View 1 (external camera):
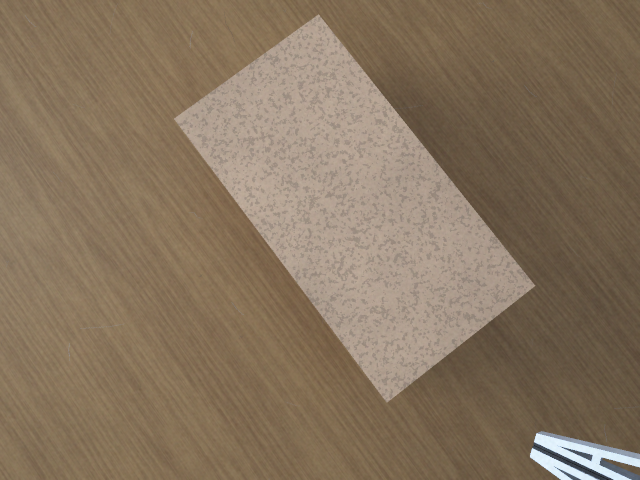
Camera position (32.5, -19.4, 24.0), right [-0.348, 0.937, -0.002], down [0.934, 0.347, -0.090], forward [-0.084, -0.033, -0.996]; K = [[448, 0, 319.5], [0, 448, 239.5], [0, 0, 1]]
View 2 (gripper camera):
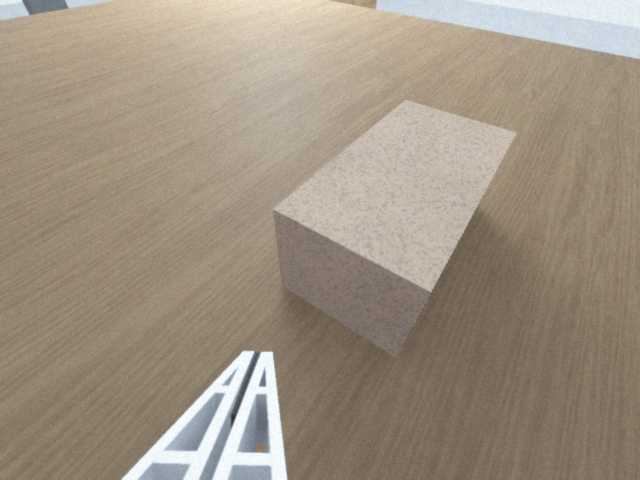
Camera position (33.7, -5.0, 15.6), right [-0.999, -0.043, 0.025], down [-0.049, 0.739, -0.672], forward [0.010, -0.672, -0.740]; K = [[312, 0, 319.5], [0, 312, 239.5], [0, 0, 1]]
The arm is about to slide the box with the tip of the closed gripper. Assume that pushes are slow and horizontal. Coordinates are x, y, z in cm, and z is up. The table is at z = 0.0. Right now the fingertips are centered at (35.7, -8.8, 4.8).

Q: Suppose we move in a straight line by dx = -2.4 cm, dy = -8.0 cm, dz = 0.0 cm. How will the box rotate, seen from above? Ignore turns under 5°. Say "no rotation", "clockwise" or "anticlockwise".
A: clockwise
